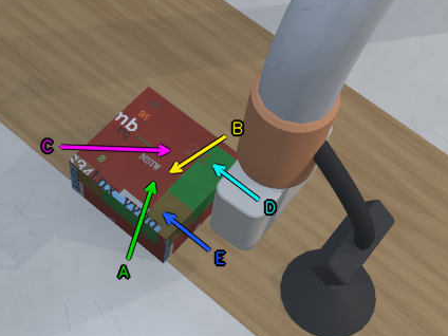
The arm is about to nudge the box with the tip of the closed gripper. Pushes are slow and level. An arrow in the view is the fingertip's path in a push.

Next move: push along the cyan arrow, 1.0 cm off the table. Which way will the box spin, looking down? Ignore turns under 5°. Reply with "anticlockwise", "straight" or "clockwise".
anticlockwise
